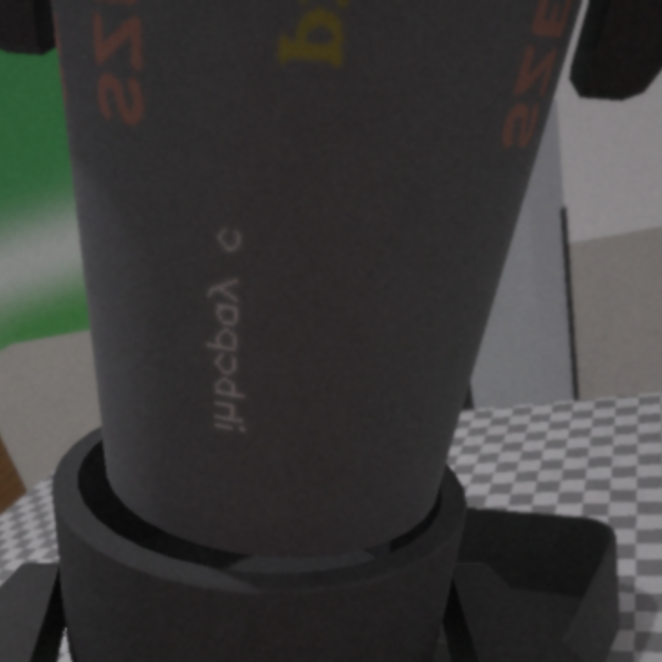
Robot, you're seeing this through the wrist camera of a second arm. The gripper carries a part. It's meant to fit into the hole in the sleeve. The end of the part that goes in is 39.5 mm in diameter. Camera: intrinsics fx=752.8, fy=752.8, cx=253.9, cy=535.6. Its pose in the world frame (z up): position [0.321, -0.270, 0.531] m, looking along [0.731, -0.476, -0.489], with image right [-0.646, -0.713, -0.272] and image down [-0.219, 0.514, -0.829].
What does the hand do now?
Tilt the part's rear end 2° to the far side, pivoting on its leading end. Shift the part 2.9 mm to the far side. Then push it straight in.
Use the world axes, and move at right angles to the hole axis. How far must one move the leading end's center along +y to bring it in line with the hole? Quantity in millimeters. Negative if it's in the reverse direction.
-1.1
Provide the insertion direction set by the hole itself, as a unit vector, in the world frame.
[0.23, 0.22, -0.95]
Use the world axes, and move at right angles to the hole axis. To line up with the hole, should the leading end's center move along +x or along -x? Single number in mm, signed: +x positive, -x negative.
3.0
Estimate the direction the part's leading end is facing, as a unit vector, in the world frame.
[0.26, 0.21, -0.94]
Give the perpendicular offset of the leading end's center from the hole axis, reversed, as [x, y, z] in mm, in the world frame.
[3.0, -1.1, 0.5]
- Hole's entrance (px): (260, 471)
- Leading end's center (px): (272, 462)
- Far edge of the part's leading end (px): (275, 397)
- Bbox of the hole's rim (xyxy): [77, 404, 441, 572]
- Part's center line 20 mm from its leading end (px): (286, 296)
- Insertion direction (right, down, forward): [-0.05, 0.85, 0.52]
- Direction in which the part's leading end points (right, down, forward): [-0.06, 0.83, 0.55]
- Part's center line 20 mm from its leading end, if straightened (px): (283, 294)
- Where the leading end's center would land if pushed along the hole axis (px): (271, 483)
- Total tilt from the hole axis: 2°
